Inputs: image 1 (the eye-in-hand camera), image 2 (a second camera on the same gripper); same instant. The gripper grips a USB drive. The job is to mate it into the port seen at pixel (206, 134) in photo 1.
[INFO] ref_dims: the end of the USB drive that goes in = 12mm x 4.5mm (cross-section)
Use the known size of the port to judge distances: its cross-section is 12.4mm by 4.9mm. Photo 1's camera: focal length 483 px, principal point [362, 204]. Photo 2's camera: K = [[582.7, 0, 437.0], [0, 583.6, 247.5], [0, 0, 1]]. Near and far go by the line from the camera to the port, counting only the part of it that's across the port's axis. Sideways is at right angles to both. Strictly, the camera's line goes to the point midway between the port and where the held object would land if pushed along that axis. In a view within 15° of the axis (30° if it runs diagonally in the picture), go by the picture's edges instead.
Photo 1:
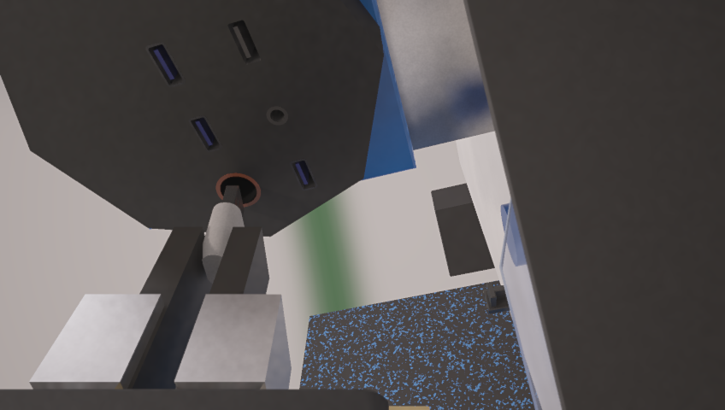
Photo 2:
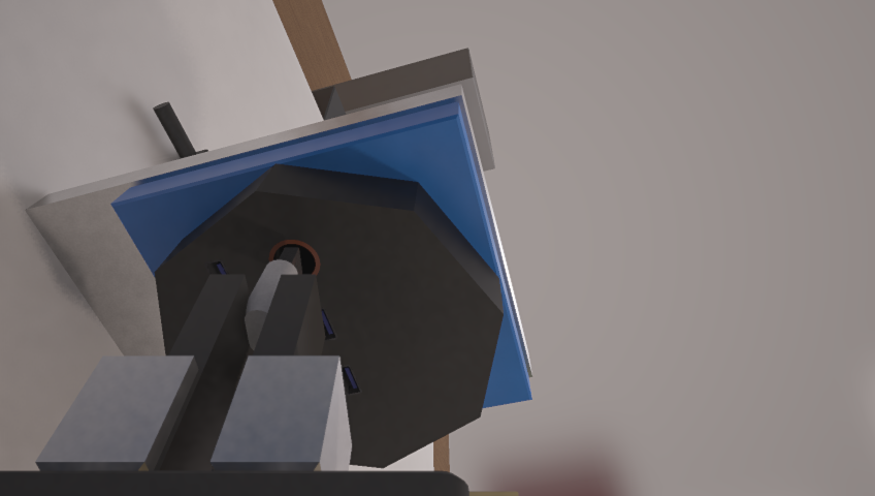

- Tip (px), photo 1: [235, 198]
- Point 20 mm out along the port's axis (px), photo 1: [191, 170]
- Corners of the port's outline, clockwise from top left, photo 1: [190, 120], [203, 116], [221, 147], [208, 150]
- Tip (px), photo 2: [294, 264]
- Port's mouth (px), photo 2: [323, 324]
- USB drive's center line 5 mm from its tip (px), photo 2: [290, 272]
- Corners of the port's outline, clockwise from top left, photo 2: [309, 311], [323, 308], [336, 337], [322, 340]
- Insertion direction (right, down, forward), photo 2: [0.03, -0.49, 0.87]
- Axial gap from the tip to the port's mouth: 3.0 mm
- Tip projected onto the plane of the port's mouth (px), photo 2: [296, 259]
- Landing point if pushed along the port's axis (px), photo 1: [237, 192]

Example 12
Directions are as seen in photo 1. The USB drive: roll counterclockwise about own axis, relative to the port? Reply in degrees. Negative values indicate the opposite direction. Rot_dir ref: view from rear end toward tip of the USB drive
-15

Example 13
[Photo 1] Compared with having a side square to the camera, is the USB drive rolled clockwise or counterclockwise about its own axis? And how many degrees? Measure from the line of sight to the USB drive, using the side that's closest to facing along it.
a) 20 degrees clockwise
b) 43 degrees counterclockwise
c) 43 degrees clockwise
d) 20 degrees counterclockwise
d

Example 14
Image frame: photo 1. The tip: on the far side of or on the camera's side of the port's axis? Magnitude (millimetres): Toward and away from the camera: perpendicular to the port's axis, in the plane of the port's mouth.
Far side, 20.8 mm

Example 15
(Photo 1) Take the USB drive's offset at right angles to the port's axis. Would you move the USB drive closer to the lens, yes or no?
Yes

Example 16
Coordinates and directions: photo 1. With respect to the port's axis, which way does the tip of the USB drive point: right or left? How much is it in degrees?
0 degrees

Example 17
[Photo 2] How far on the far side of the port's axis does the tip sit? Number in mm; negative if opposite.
-21.1

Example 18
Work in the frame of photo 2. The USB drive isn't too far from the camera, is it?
No, it isn't.
